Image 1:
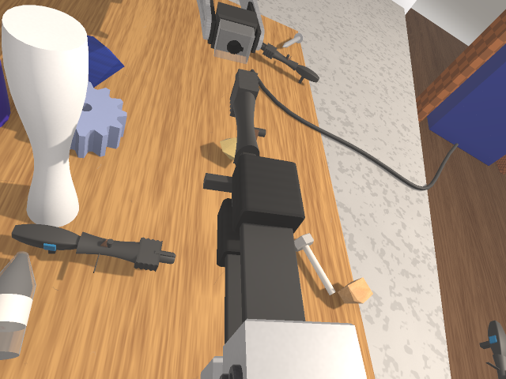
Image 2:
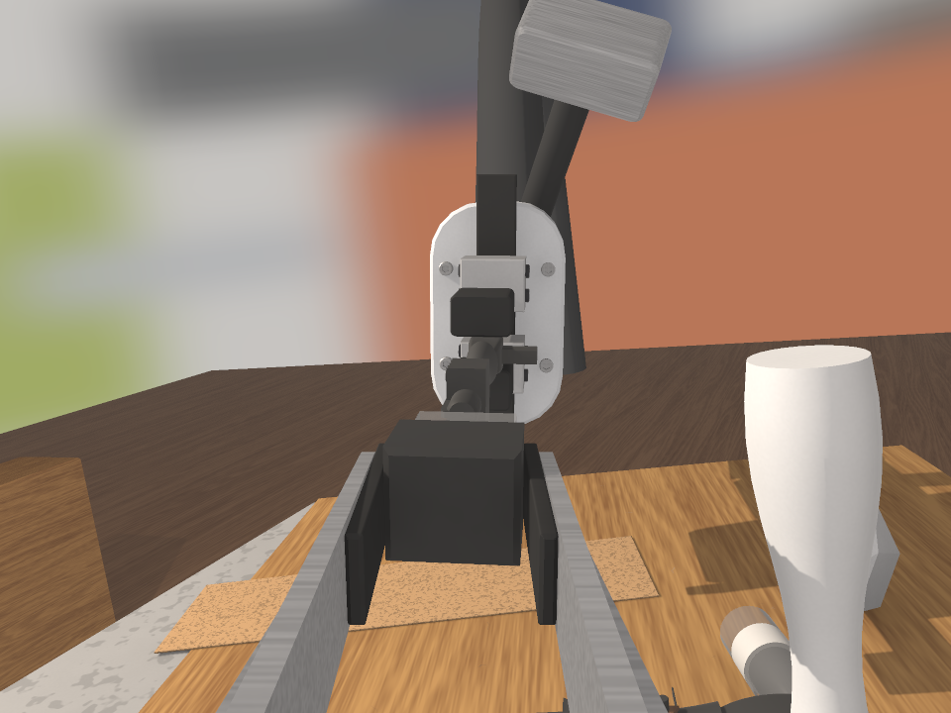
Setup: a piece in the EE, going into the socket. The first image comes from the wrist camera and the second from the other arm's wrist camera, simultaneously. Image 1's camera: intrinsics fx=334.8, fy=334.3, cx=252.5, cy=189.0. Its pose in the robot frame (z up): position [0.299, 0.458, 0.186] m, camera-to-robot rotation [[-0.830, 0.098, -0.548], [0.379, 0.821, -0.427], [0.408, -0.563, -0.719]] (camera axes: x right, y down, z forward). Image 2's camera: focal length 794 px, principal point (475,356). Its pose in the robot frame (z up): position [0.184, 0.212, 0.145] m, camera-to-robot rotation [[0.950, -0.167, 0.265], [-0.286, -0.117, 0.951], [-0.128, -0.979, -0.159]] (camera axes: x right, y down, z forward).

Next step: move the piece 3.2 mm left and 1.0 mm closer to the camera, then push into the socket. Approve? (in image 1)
Yes. It's already straight, so go ahead.
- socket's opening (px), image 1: (234,47)
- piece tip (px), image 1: (242,75)
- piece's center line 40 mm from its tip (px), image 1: (246,141)
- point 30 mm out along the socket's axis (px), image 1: (235,85)
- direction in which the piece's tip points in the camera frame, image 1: [-0.05, -0.78, 0.62]
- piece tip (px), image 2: (461,415)
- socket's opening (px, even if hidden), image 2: (468,451)
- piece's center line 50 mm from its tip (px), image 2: (482,363)
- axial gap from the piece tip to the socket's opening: 21.4 mm
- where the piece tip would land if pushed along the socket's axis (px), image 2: (448,451)
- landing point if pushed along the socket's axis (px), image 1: (241,49)
